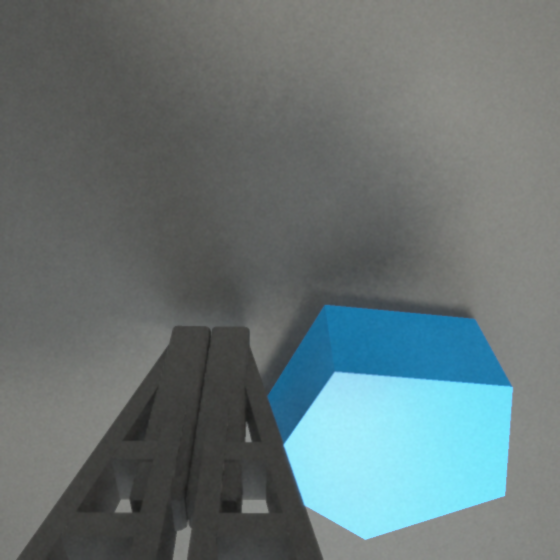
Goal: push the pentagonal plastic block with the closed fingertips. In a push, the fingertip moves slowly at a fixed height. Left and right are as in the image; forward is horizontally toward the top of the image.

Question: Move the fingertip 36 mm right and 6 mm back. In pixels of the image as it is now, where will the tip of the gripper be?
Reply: [394, 361]

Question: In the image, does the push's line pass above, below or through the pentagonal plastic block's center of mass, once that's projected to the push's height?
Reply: Above it

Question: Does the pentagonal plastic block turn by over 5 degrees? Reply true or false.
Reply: true

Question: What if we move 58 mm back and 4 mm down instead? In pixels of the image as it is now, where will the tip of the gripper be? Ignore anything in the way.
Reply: [229, 504]
